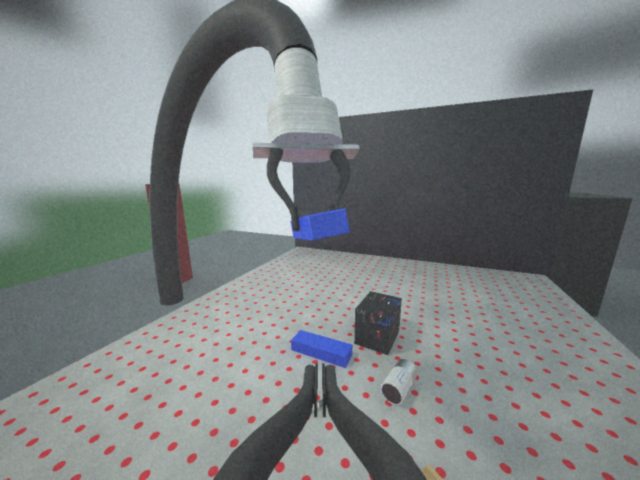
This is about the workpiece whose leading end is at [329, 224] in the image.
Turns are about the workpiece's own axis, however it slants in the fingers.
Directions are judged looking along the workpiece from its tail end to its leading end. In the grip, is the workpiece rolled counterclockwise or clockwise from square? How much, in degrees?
8° clockwise
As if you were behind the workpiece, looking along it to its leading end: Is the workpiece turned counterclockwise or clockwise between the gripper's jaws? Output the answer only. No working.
Clockwise
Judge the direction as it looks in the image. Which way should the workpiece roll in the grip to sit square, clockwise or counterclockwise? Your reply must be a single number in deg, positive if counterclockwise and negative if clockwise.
-8
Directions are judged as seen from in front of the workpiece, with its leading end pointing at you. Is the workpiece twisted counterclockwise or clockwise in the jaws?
Counterclockwise
